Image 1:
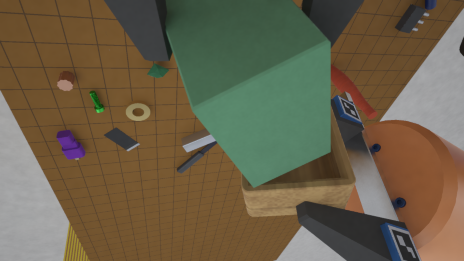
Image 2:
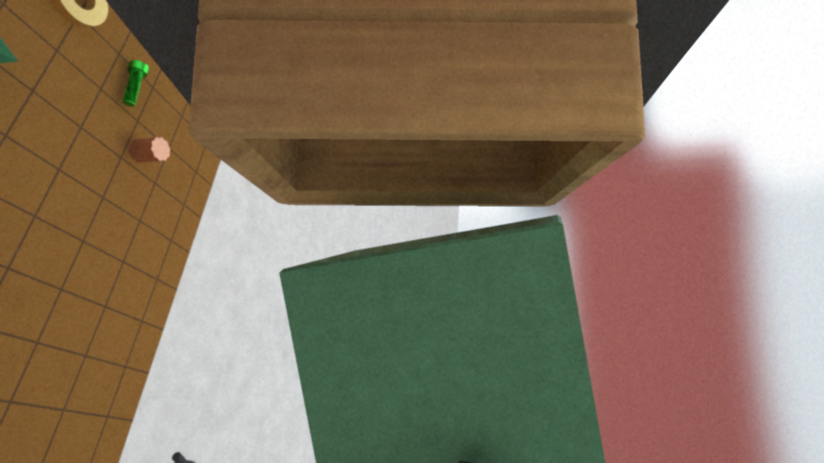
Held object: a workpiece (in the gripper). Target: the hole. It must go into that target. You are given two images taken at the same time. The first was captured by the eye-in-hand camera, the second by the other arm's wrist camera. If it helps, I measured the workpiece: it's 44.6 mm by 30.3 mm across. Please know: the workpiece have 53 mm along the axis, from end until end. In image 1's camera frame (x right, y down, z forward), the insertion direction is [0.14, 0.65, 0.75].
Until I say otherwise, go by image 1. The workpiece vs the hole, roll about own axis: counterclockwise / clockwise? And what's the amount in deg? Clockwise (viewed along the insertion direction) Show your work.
Across its leading end, its midline runs from (235, 140) to (300, 108)
Matched to the hole, that would run from (233, 131) to (303, 117)
So it's rolled about 18° counterclockwise
=> counterclockwise, 18 degrees

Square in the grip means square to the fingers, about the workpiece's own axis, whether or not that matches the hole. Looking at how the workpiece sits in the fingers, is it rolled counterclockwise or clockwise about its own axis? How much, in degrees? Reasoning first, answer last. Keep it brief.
Across its leading end, its midline runs from (235, 140) to (300, 108)
Square in the fingers, that would run from (233, 129) to (304, 118)
So it's rolled about 20° counterclockwise
=> counterclockwise, 20 degrees

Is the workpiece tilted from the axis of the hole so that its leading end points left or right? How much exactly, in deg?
right, 9 degrees

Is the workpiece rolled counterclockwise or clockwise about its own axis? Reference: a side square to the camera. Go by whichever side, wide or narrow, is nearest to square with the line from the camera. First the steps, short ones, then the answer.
Across its leading end, its midline runs from (235, 140) to (300, 108)
Square to the camera, that would run from (234, 137) to (301, 111)
So it's rolled about 5° counterclockwise
=> counterclockwise

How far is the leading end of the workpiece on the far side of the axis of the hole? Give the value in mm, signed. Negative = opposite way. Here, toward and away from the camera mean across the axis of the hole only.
-3.7

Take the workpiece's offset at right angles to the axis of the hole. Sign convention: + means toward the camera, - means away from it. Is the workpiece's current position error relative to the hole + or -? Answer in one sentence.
The error is +.

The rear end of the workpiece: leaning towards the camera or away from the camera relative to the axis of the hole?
towards

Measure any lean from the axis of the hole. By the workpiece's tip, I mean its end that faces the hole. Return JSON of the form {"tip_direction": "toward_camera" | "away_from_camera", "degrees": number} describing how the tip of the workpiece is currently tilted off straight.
{"tip_direction": "away_from_camera", "degrees": 12}
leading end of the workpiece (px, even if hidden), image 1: (267, 124)
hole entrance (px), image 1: (288, 130)
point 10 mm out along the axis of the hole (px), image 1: (288, 114)
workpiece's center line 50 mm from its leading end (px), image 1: (228, 26)
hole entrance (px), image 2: (416, 179)
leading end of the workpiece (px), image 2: (432, 239)
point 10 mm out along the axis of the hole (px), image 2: (416, 240)
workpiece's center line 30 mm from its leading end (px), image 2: (462, 402)
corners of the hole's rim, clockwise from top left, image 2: (232, 143), (601, 146), (536, 202), (296, 200)
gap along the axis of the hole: 8.6 mm
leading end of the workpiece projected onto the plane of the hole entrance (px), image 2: (432, 192)
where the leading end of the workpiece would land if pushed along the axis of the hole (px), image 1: (268, 137)

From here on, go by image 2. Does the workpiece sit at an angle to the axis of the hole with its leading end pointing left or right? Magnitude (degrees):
left, 11 degrees

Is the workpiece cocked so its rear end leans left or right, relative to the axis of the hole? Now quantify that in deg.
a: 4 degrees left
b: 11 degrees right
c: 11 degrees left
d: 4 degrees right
b
